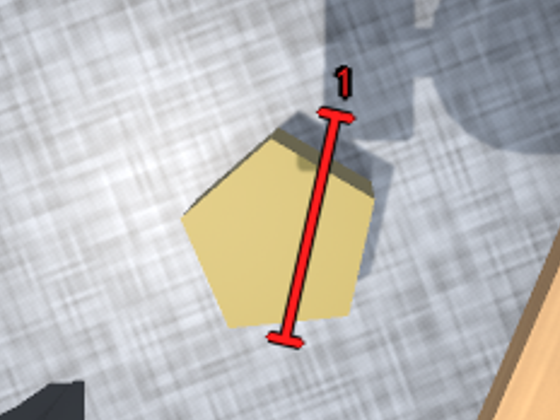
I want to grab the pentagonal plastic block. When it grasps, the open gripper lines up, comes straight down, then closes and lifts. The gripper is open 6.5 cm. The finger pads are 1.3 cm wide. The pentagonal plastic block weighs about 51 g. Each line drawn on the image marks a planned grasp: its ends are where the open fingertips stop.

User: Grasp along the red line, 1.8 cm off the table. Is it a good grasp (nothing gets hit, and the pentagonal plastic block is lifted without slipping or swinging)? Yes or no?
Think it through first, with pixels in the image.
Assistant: Open fingertips: [284, 339] and [335, 115]
Way in: clear.
The fingers overlap it by 1.4 cm from their tips.
Width at the pads: 4.5 cm
Once gripped, the pads press on it about 20° from head-on.
Weight: about 51 g
Center of mass: [284, 228], 0.7 cm horizontally from the middle of where it's gripped
The pads can hold that.
Answer: Yes
